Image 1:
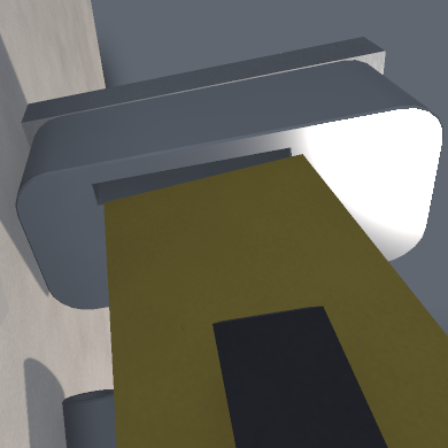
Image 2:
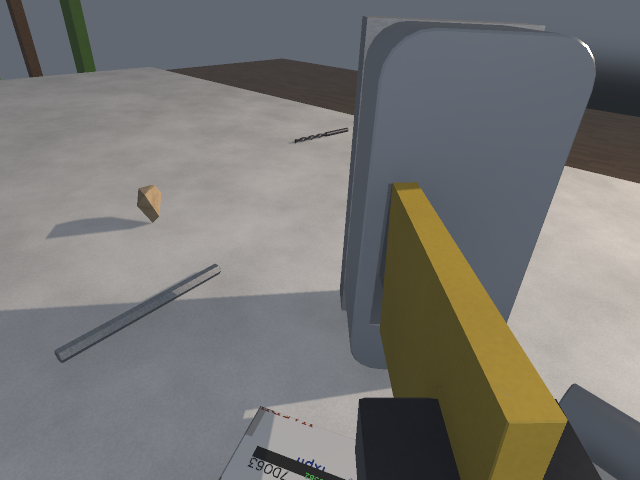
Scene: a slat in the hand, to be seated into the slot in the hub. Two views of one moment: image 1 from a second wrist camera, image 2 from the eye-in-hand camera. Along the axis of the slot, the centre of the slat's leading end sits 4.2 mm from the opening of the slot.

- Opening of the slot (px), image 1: (191, 178)
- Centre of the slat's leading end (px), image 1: (203, 188)
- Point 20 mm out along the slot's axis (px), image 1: (204, 228)
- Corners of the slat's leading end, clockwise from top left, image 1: (103, 202), (302, 153), (303, 174), (110, 221)
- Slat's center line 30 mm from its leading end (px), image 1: (236, 275)
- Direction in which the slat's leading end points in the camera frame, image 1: [-0.07, -0.53, 0.85]
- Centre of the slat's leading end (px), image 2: (396, 263)
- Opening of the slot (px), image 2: (390, 262)
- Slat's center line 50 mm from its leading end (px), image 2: (445, 409)
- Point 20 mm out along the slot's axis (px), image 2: (402, 305)
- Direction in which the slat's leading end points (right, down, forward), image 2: [-0.01, -0.47, 0.88]
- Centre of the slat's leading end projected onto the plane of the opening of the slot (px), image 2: (393, 255)
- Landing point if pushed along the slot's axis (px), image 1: (200, 179)
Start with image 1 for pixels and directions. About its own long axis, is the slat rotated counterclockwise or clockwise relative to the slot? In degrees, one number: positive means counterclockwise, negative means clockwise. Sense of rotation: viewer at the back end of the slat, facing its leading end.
+2
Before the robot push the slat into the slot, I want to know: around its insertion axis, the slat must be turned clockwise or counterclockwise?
Clockwise
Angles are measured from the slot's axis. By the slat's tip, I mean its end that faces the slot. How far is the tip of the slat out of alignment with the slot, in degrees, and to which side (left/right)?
3 degrees, left
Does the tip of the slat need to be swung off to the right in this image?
Yes.
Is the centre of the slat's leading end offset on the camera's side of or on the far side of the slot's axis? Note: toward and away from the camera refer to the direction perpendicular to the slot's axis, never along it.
Far side
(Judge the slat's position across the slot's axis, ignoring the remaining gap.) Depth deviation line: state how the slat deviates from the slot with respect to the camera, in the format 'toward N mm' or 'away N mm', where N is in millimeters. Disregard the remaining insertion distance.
away 1.1 mm
